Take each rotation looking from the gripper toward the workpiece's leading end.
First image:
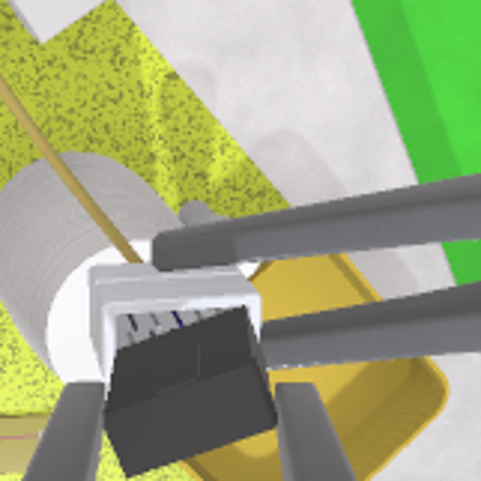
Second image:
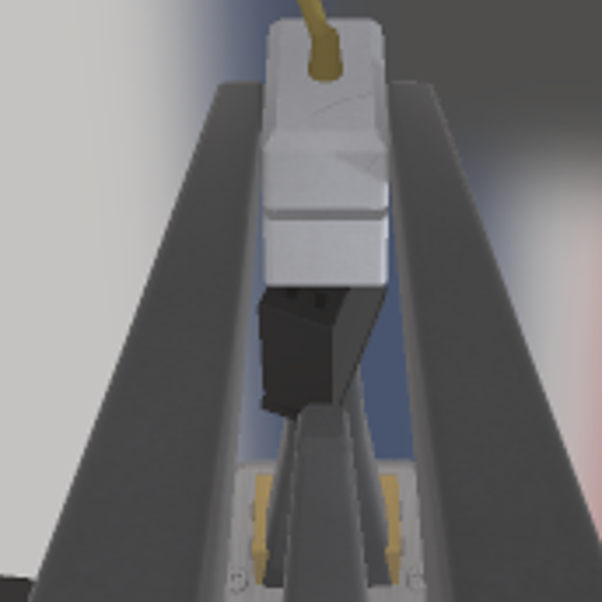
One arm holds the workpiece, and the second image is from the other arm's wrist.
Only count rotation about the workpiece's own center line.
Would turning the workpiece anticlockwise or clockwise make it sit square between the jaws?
Clockwise
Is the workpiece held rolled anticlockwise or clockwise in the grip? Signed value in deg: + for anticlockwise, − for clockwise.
21
